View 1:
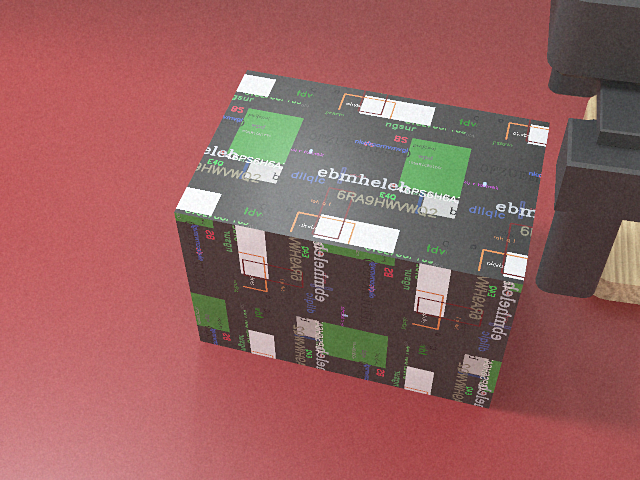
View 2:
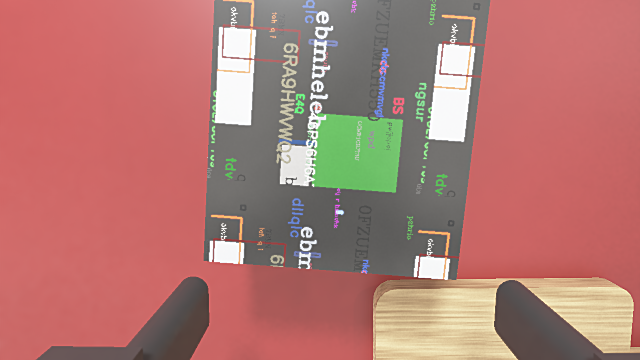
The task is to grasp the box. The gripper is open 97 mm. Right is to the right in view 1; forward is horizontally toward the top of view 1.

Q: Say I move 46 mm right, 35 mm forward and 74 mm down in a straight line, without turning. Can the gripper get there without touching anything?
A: Yes.
